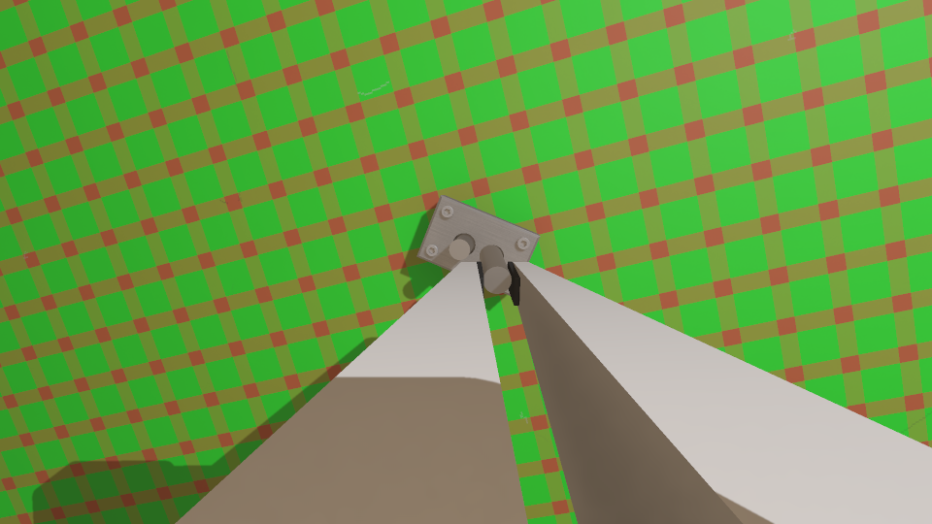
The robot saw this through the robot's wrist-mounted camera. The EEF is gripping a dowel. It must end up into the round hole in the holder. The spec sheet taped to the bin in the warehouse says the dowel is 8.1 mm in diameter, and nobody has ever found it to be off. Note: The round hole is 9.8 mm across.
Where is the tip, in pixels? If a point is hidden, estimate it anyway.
(490, 256)
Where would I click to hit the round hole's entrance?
(492, 256)
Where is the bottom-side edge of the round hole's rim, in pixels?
(492, 267)
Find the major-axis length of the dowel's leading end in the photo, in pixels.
23
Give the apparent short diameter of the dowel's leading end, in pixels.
22
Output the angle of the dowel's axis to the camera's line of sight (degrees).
13
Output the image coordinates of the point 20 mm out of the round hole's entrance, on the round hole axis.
(491, 263)
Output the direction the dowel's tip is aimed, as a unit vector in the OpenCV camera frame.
[0.00, -0.24, 0.97]
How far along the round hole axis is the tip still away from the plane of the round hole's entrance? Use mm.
Can't tell exactly from nearly end-on: about 16 to 34 mm. A side view would help.
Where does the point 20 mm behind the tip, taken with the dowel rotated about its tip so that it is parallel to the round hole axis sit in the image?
(488, 264)
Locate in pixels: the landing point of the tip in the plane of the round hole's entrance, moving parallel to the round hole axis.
(492, 247)
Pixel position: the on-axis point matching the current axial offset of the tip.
(490, 267)
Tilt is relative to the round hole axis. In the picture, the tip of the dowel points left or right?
left
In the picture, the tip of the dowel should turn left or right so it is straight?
right
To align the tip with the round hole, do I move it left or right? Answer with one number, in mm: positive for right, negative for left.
0.0
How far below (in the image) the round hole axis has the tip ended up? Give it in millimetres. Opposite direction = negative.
-4.0
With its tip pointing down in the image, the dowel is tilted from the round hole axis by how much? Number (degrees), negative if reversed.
-5
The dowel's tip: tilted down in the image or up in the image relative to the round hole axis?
up
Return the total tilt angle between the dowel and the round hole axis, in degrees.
7
